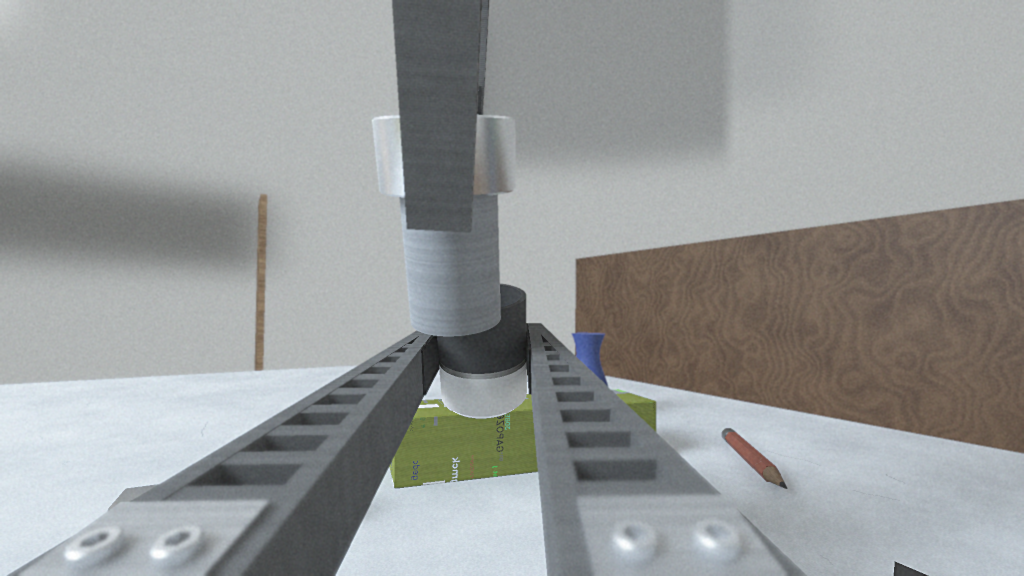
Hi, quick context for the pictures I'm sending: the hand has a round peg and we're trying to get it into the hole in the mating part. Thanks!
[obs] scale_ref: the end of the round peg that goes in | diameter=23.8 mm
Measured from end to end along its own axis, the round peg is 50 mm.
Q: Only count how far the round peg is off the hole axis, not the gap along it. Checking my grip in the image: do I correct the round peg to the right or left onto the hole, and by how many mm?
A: Right, 7.3 mm

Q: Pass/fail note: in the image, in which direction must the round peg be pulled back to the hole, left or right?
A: Right

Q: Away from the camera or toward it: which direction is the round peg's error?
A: Toward the camera.
